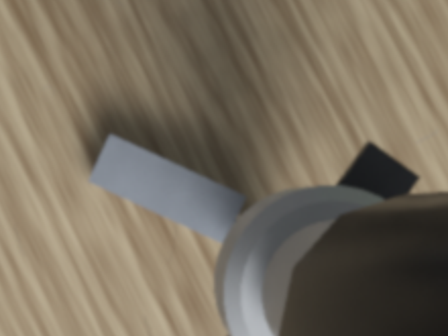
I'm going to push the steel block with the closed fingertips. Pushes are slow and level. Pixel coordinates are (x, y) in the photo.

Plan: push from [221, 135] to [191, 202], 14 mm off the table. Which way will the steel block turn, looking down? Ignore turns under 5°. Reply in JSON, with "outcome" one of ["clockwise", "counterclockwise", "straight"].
{"outcome": "clockwise"}
